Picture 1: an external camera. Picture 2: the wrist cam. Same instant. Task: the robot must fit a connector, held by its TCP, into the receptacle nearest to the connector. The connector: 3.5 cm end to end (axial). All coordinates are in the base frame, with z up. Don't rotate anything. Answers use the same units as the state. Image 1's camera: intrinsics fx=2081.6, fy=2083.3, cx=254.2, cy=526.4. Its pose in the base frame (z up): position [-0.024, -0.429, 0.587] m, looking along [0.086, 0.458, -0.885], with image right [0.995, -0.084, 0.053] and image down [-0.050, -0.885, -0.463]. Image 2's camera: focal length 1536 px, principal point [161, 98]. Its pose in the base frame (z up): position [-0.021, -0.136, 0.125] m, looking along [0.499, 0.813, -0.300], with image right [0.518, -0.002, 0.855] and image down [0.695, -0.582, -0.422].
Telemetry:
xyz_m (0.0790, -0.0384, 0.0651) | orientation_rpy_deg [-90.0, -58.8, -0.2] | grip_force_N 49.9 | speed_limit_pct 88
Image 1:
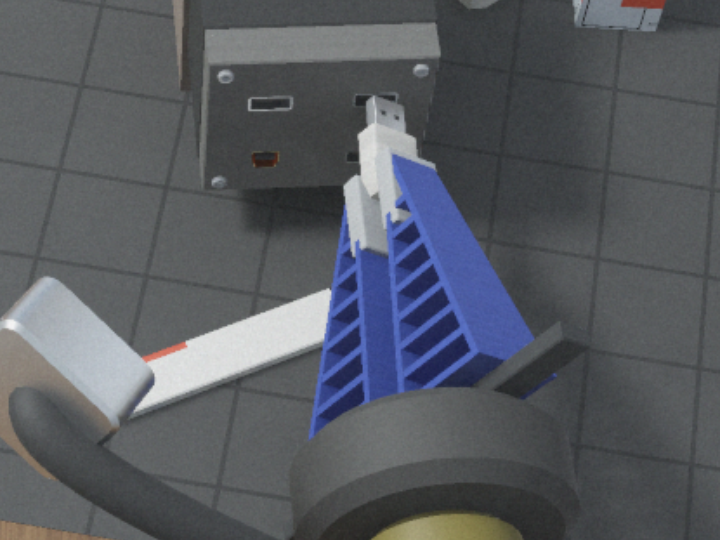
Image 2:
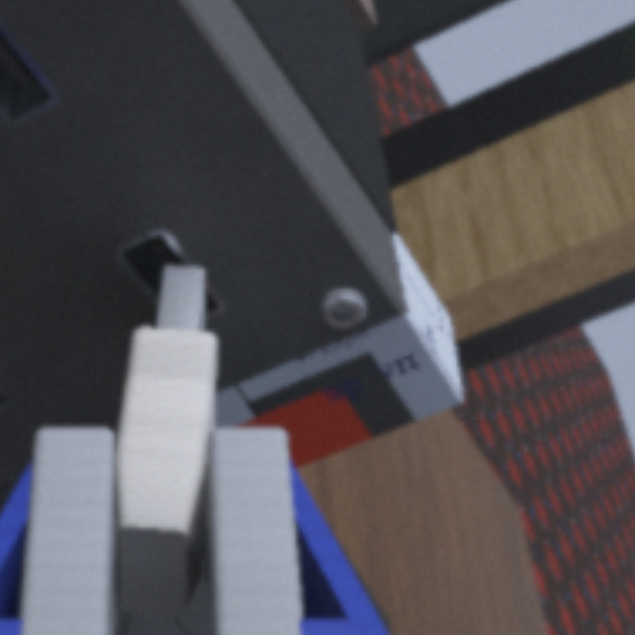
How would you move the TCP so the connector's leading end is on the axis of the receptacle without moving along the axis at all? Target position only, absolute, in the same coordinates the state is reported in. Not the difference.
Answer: (0.0762, -0.0384, 0.0651)

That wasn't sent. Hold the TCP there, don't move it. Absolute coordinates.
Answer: (0.0790, -0.0384, 0.0651)

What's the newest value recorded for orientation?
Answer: [-90.0, -58.8, -0.2]
